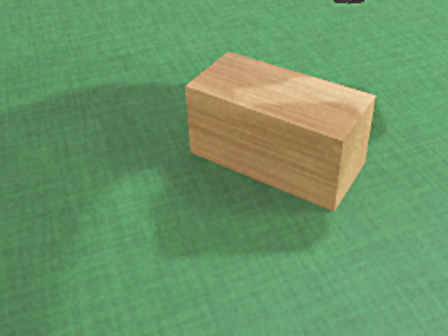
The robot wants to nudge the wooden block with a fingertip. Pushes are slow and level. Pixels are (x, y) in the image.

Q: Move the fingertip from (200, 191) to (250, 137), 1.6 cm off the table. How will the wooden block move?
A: It slides, and turns clockwise by about 25° (seen from above).
